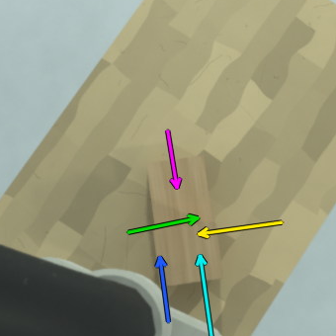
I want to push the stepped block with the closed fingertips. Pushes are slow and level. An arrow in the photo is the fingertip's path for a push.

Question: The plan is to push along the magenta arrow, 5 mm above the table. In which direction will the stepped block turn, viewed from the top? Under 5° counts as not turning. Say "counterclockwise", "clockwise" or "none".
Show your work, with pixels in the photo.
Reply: The push goes from (167, 131) to (176, 187).
In the photo, it goes mostly down.
The center of mass is at (185, 237).
The push's line passes through the center of mass.
Pushing down, through the center of mass, slides it with almost no turn.
Answer: none
